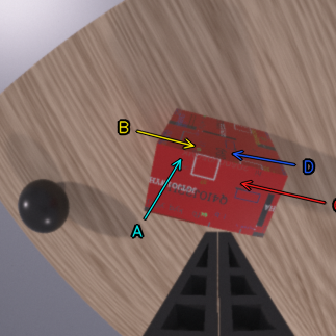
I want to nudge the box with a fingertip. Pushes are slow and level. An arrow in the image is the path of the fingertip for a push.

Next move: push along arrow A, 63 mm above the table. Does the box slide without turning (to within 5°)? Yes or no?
No
